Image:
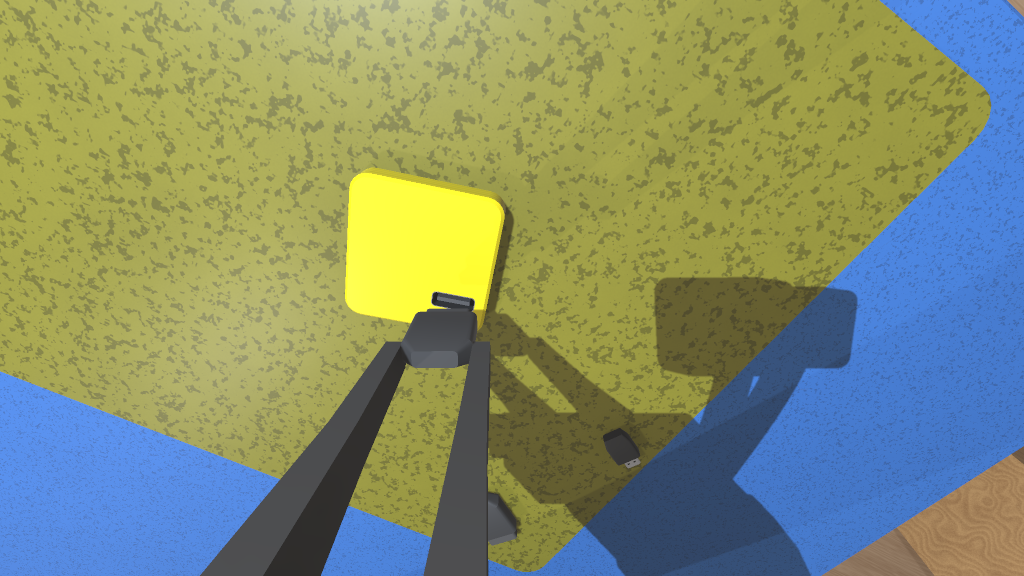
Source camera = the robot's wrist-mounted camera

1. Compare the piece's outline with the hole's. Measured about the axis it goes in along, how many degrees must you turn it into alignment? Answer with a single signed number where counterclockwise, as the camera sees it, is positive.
-12 degrees
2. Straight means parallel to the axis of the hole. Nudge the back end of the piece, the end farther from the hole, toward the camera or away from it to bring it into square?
Away from it
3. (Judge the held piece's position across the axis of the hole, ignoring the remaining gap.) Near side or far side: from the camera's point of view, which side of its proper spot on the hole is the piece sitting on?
Near side
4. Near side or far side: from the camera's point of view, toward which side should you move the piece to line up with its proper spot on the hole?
Far side
